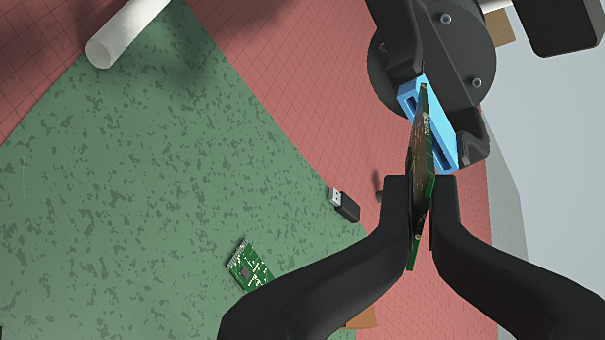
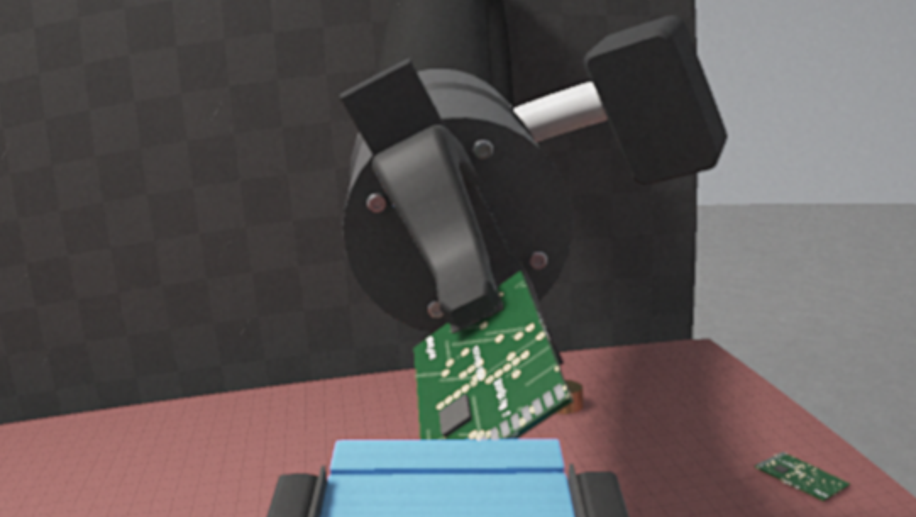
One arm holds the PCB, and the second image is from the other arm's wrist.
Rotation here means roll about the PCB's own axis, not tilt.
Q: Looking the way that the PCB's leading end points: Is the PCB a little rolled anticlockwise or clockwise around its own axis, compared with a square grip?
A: Clockwise
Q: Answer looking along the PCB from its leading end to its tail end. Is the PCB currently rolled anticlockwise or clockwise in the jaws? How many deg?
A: Anticlockwise, 11 deg
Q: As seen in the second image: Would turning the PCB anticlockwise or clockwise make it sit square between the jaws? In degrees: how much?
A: Clockwise, 11 deg
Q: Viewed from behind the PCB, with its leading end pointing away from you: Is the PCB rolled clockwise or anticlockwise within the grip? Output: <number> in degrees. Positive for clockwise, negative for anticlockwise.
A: 11
